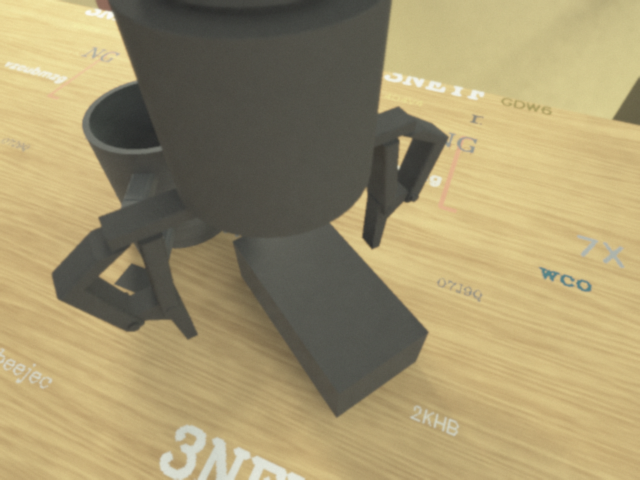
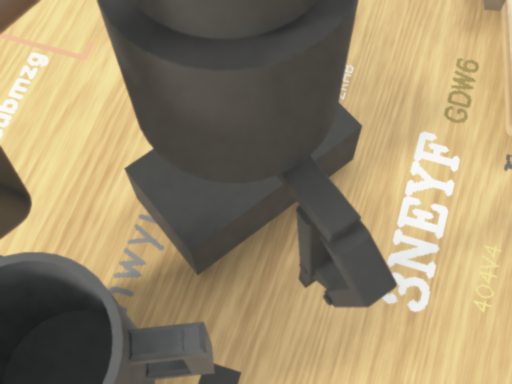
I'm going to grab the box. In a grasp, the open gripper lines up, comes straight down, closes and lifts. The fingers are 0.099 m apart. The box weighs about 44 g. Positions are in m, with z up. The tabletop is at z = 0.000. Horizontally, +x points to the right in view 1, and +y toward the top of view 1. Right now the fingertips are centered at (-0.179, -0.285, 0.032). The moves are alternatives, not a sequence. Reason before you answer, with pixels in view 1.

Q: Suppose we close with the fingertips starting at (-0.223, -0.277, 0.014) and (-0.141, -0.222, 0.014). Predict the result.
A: Open fingertips: (208, 288) and (351, 214)
Their height above the table: 0.014 m
Way in: clear.
The fingers overlap it by 0.021 m from their tips.
Width at the pads: 0.051 m
Once gripped, the pads press on it head-on.
Weight: about 44 g
Center of mass: (322, 300), 0.044 m horizontally from the middle of where it's gripped
The pads can hold that.
Answer: It's held firmly, and lifts cleanly.

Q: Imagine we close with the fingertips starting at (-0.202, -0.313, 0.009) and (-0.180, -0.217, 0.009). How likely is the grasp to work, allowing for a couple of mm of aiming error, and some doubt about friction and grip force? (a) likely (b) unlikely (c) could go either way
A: Open fingertips: (240, 351) and (291, 212)
Their height above the table: 0.009 m
Way in: clear.
The fingers overlap it by 0.025 m from their tips.
They meet a corner or a slope.
That's too steep for friction to hold.
Answer: b
